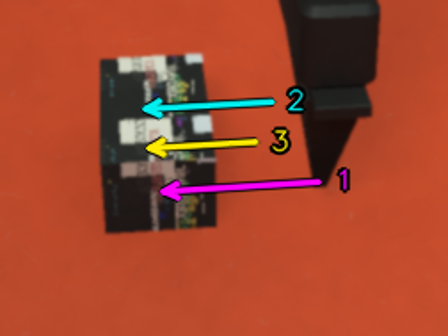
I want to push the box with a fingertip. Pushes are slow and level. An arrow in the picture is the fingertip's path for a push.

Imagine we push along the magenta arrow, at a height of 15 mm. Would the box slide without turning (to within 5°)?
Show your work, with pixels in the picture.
The push goes from [318, 181] to [163, 191].
In the picture, it goes mostly left.
The center of mass is at [155, 139]. Projected to the push's height, it's at [156, 145].
The push's line passes below the center of mass.
Pushing left, below the center of mass, turns it clockwise.
Answer: No
